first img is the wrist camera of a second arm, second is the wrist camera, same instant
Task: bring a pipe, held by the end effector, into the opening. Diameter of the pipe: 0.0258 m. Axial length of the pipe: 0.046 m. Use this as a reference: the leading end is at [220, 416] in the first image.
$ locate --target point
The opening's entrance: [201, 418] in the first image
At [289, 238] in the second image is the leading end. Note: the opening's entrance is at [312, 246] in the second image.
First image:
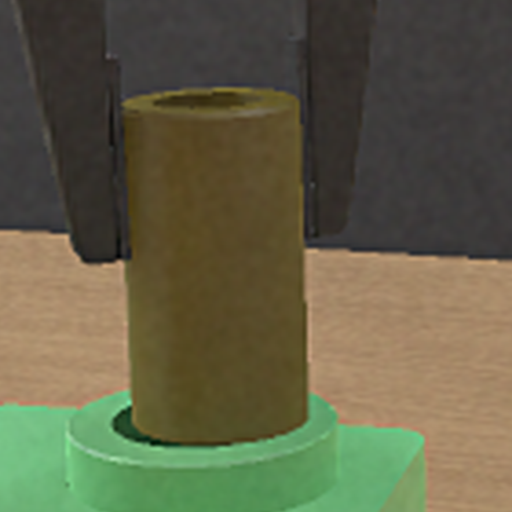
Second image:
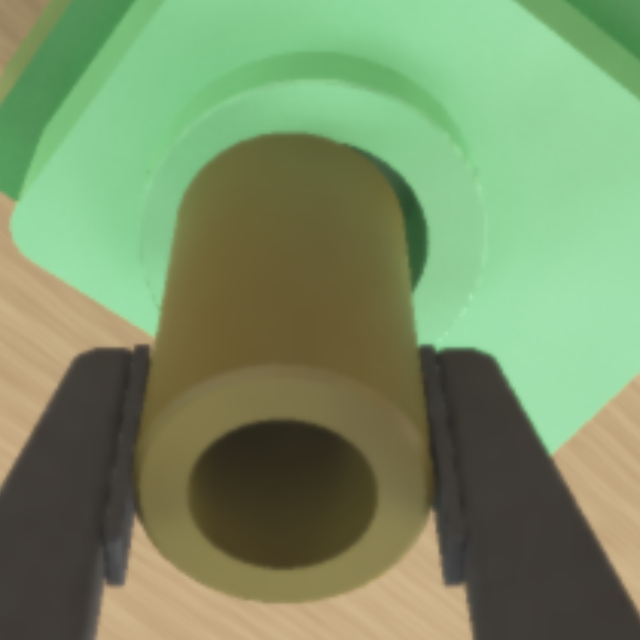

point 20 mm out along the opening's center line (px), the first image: [194, 284]
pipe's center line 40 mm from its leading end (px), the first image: [210, 144]
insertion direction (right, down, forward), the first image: [0.06, 0.98, 0.18]
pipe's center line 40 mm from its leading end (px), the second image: [283, 452]
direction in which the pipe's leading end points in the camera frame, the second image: [0.01, -0.55, 0.84]
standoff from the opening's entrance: 0.3 mm
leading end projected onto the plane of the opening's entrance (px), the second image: [289, 237]
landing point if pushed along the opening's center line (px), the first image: [220, 418]

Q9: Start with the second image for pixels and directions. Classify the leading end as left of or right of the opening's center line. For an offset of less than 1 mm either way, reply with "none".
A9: left

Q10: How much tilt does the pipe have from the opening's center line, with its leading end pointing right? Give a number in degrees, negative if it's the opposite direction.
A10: 0.6

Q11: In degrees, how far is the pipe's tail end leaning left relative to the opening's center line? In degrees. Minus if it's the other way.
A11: 0.6

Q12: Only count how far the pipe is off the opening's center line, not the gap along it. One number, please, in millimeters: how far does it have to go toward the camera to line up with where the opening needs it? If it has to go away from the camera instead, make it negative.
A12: -1.3 mm

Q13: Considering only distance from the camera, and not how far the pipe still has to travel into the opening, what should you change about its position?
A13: Move it farther from the camera
